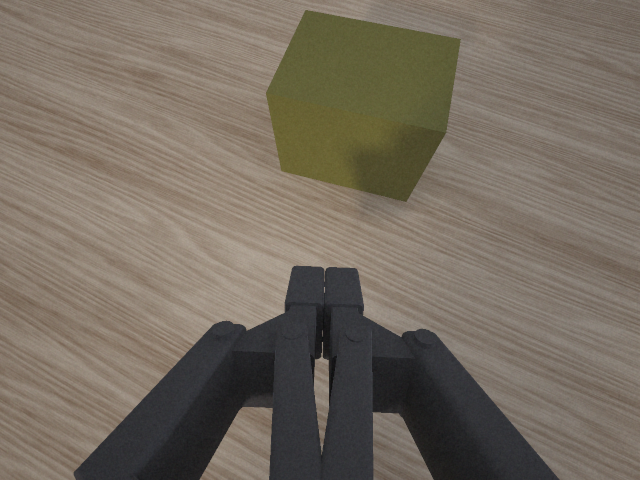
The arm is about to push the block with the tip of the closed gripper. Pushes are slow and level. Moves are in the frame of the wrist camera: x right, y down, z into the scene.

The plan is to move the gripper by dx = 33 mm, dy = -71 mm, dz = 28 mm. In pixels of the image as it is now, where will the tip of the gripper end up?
(399, 117)

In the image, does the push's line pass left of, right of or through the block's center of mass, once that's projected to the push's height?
Right of it

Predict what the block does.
It slides, and turns counterclockwise by about 25° (seen from above).

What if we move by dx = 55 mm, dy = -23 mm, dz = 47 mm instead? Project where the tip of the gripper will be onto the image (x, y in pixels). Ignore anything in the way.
(433, 230)

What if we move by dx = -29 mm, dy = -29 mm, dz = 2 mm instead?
(236, 206)

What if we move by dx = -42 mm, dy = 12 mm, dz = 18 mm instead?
(215, 316)

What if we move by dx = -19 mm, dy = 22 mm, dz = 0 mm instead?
(267, 361)

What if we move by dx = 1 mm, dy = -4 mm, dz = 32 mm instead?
(325, 271)

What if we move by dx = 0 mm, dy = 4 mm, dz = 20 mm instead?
(323, 293)

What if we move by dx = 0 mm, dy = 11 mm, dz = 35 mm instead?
(322, 303)
